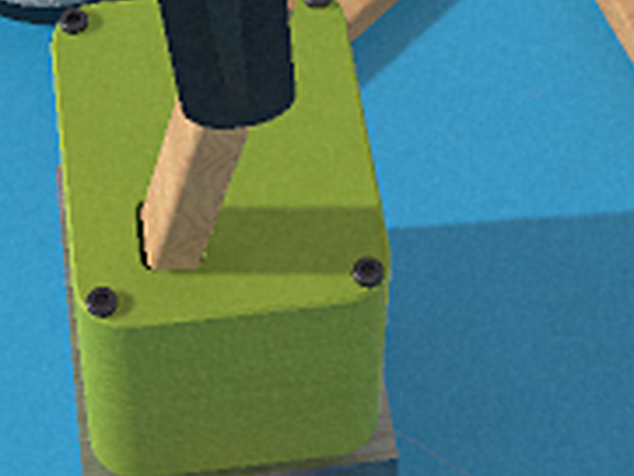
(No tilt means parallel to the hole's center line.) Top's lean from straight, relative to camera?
6° toward the camera.
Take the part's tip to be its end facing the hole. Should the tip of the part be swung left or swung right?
It should be swung right.
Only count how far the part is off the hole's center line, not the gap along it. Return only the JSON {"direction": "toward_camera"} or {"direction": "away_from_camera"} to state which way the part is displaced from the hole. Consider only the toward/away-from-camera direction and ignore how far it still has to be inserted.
{"direction": "toward_camera"}
